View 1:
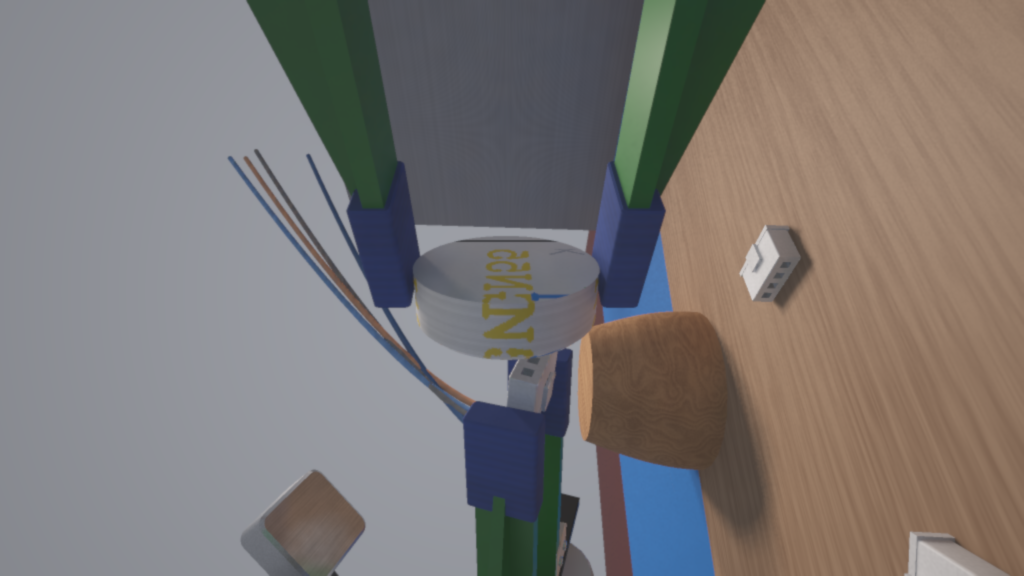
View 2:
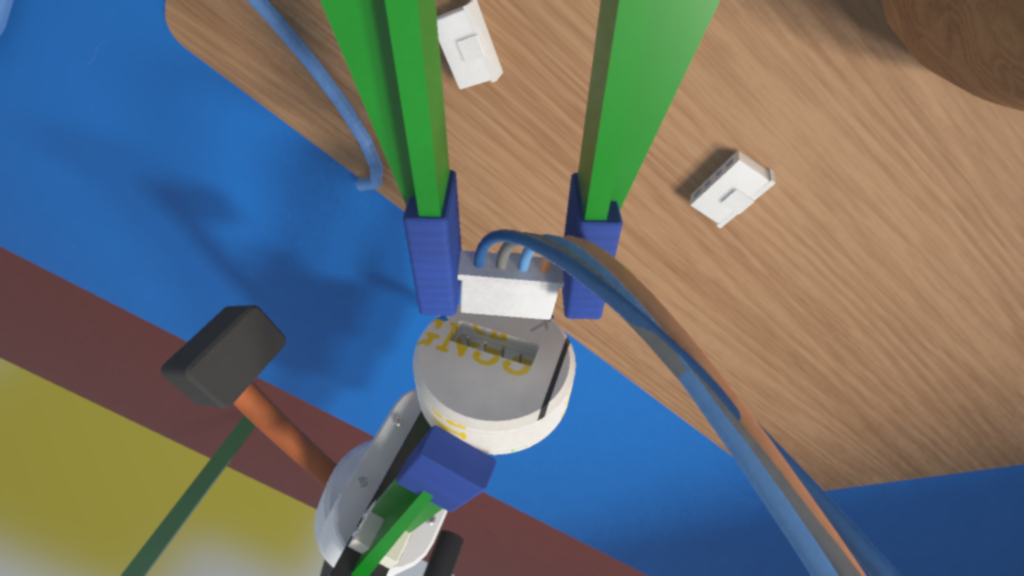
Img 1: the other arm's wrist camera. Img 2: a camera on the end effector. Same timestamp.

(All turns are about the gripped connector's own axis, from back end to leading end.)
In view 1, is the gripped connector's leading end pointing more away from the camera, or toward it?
Toward
